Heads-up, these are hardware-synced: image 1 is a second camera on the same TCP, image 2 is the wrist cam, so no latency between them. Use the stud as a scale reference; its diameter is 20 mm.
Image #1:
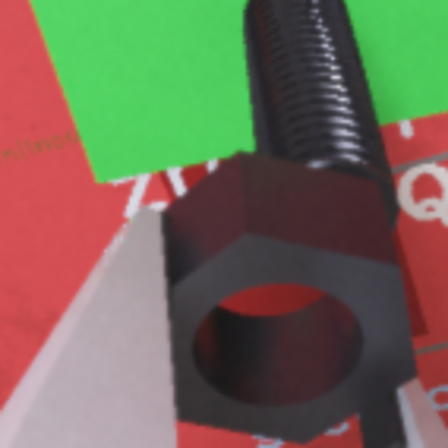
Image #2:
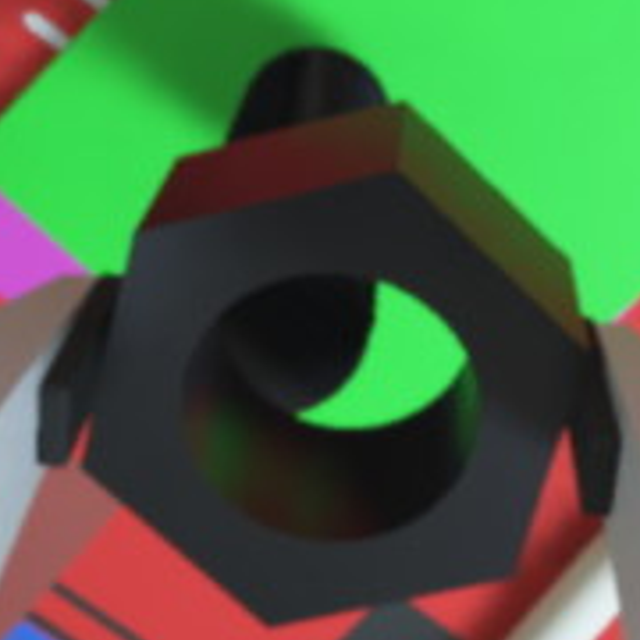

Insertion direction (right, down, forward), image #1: [0.01, -0.61, 0.79]
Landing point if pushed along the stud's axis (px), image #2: (352, 269)
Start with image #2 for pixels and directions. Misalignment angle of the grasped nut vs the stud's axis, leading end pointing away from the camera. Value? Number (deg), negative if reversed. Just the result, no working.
-0.3
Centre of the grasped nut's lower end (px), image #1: (267, 258)
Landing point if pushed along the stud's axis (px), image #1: (263, 219)
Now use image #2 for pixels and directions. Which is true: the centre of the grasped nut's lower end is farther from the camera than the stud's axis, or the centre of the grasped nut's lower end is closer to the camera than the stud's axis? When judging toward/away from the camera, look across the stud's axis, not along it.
Closer
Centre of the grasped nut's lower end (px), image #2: (346, 311)
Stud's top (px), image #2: (262, 323)
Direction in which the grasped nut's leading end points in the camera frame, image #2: [0.04, -0.30, 0.95]
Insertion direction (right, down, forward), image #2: [0.03, -0.30, 0.95]
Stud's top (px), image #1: (331, 217)
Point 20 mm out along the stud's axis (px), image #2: (231, 435)
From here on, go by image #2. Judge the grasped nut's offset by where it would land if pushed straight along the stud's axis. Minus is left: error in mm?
7 mm
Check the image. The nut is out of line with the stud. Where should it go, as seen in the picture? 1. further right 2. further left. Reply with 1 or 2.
2
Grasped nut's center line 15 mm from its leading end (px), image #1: (276, 336)
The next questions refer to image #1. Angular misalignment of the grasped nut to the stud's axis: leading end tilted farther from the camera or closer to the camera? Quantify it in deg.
Closer, 0.3°
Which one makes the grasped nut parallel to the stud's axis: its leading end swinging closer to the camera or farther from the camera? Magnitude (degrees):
Farther, 0.3°
